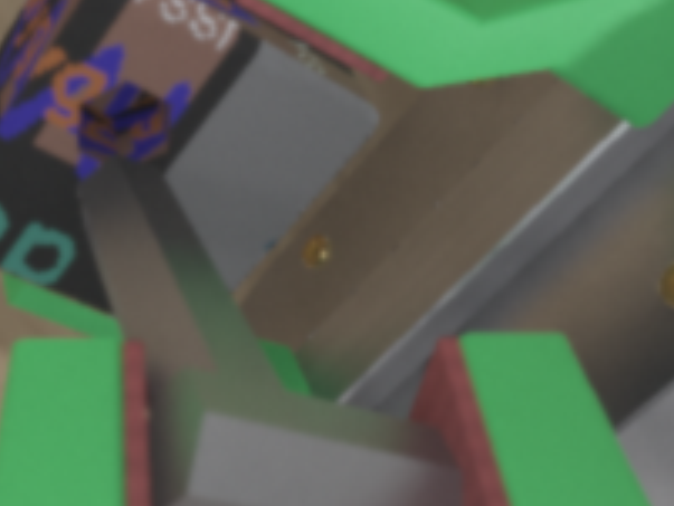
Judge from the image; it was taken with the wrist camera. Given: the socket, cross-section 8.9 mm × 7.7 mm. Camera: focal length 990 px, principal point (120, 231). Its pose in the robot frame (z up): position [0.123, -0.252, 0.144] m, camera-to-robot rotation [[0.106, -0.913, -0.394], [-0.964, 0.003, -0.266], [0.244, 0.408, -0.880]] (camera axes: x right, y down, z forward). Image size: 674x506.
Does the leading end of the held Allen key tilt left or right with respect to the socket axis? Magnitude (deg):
6.2° left
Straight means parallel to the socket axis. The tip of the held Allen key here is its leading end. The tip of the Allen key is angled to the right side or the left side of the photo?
It is angled to the left side.
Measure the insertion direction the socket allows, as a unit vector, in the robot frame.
[0.21, -0.12, -0.97]
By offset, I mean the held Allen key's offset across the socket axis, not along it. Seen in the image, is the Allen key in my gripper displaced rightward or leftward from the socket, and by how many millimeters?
Leftward, 1.3 mm
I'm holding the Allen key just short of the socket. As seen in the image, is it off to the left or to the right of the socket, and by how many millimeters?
To the left, 1.3 mm
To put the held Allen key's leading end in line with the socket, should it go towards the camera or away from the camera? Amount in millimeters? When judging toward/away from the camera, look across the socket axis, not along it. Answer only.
5.7 mm towards
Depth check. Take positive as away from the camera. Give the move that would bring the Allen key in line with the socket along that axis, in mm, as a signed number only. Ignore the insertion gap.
-5.7
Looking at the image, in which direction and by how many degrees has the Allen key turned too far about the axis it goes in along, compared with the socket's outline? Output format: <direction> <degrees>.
counterclockwise 10.0
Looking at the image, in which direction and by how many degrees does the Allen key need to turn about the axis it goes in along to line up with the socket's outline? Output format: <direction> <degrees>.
clockwise 10.0
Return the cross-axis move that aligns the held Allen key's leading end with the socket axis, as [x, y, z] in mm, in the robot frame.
[5.7, 0.5, 1.2]
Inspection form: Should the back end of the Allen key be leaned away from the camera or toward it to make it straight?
The back end should be leaned 9.7° away from the camera.
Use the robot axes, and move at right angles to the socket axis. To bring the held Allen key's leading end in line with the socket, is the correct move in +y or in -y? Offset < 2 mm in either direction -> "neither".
neither
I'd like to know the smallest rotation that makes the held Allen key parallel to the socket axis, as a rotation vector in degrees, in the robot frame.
[-3, -11, 1]
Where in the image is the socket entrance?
(124, 127)
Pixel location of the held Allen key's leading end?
(120, 194)
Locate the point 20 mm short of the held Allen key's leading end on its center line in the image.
(172, 311)
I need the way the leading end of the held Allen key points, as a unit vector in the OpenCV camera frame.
[-0.18, -0.43, 0.89]
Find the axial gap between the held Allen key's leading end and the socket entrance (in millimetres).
1.4
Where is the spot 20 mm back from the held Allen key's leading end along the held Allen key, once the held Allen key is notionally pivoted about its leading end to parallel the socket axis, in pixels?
(148, 356)
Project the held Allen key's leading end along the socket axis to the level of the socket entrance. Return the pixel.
(119, 185)
